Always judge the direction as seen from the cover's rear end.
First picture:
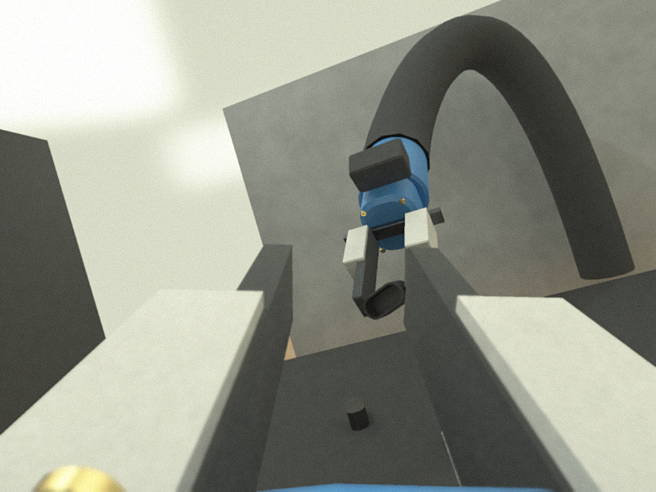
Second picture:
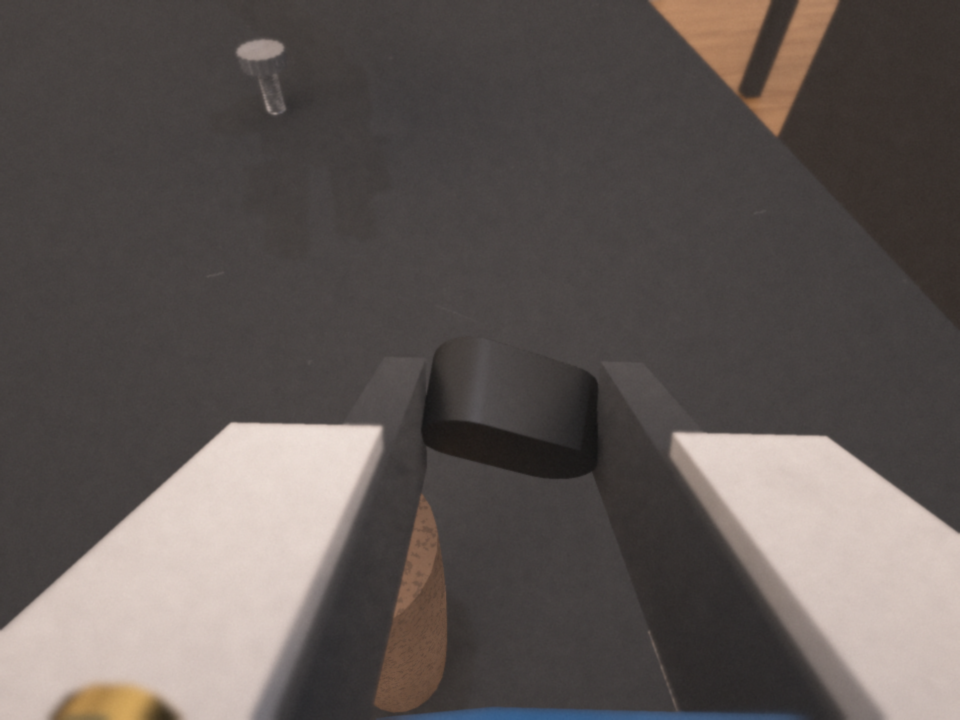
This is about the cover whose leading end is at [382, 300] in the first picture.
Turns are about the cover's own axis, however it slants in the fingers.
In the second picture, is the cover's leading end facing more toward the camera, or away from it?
Away

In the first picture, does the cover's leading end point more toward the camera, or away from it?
Toward

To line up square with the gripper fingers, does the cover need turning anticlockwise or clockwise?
Anticlockwise
